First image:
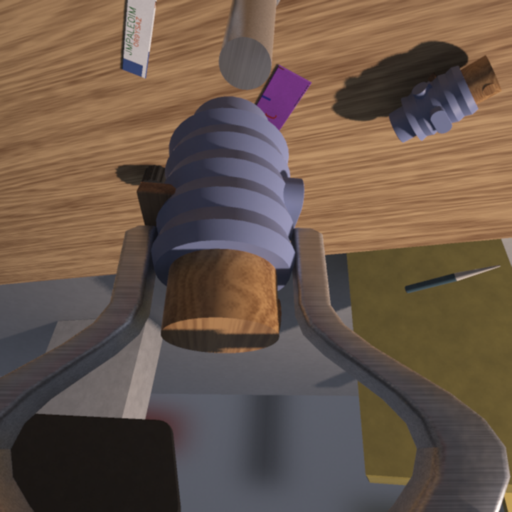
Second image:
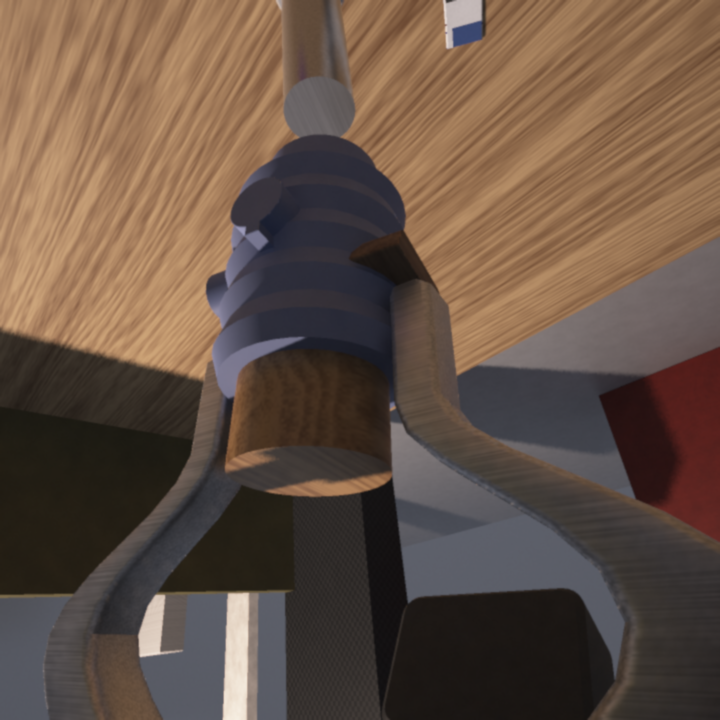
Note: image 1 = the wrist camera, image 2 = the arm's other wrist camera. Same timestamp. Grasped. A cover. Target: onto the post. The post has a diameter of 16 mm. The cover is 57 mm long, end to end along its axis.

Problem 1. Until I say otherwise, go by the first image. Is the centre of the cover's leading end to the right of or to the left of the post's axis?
Left
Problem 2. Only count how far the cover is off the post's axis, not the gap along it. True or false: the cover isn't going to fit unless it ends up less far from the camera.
True
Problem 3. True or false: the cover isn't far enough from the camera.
False
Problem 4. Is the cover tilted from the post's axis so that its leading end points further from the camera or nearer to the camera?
Nearer
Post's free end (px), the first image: (245, 65)
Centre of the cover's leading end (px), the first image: (230, 130)
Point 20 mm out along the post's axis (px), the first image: (238, 105)
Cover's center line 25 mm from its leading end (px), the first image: (227, 203)
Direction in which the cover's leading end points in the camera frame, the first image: [0.00, -0.87, 0.50]
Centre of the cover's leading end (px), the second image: (323, 182)
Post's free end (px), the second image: (319, 111)
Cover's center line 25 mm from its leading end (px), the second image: (318, 286)
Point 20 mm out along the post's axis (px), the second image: (324, 172)
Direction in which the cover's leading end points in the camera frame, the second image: [0.00, -0.87, 0.50]
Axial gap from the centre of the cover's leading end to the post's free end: 27 mm
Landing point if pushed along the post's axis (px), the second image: (317, 97)
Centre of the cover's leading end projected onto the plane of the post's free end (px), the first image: (239, 74)
